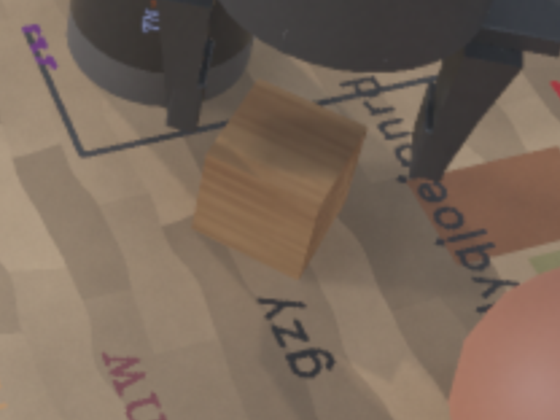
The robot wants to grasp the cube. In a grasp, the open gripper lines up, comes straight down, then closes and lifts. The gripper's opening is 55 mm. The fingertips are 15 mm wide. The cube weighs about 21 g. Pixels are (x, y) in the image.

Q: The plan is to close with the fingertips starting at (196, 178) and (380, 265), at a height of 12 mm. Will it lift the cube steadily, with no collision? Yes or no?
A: Yes
